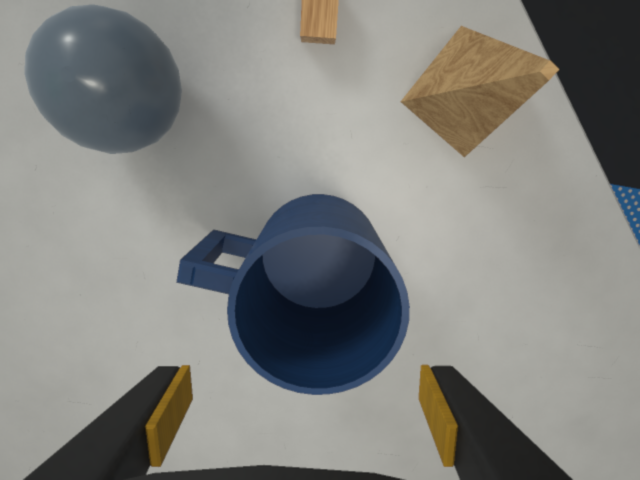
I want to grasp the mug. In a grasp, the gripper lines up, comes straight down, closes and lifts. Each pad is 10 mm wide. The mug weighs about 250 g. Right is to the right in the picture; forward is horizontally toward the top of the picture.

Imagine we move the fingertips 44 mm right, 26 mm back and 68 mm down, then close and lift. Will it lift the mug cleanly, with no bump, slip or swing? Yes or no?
No
